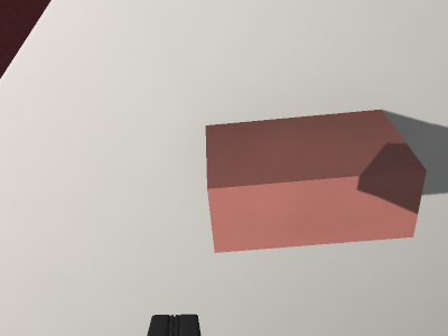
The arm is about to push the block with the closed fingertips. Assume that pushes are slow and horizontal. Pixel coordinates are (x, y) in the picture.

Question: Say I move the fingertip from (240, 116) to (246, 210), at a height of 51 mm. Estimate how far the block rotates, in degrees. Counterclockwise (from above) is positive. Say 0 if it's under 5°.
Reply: 33
